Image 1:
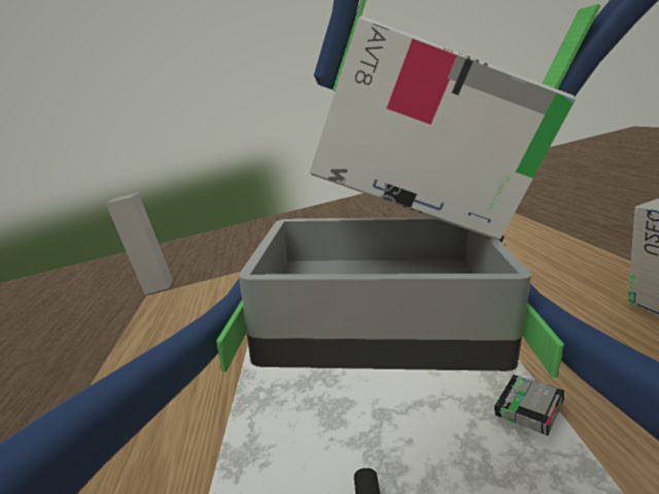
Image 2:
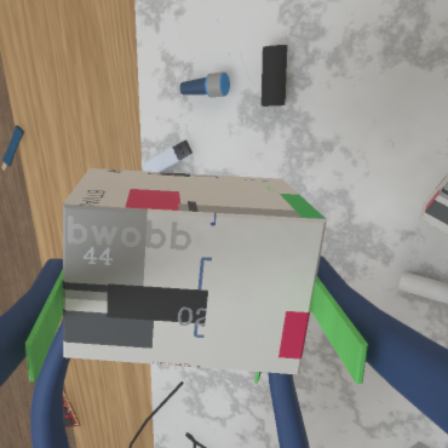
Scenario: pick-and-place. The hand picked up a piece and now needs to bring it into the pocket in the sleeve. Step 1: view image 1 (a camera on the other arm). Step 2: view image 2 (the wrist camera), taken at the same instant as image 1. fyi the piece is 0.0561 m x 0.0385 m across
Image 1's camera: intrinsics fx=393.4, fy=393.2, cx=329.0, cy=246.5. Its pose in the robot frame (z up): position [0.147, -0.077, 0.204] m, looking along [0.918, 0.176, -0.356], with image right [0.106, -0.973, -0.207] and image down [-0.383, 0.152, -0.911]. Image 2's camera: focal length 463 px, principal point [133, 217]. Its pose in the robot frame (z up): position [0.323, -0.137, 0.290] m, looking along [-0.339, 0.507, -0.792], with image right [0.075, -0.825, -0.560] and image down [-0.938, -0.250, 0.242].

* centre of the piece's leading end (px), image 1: [398, 191]
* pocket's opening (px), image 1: [377, 241]
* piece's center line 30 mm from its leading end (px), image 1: [437, 97]
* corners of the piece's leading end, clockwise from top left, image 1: [322, 155], [462, 204], [496, 239], [311, 175]
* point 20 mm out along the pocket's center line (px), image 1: [377, 172]
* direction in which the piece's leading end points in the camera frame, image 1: [-0.32, 0.87, 0.36]
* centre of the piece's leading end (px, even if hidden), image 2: [180, 234]
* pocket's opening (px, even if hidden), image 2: [164, 271]
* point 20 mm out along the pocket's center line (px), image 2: [141, 294]
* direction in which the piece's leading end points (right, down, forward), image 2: [0.06, -0.30, 0.95]
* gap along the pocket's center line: 11 mm
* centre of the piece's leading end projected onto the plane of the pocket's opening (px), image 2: [190, 225]
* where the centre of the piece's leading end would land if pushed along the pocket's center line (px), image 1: [397, 223]
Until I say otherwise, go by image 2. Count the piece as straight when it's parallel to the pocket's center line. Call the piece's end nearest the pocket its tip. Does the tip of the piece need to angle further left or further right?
Further right
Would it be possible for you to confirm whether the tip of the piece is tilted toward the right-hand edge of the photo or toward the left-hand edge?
It is tilted toward the left-hand edge.
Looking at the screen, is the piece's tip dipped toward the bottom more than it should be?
No
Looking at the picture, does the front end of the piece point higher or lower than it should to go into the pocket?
higher
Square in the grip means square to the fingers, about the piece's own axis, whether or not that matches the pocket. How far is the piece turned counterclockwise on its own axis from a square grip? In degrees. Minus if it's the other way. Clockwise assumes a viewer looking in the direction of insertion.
-5
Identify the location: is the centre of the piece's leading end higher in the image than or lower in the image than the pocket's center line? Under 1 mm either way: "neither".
higher
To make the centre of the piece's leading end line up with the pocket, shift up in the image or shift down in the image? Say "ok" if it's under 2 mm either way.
down
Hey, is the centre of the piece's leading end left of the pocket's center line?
no
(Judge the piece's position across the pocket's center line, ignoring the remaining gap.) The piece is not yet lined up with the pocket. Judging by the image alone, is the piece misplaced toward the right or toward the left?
Toward the right
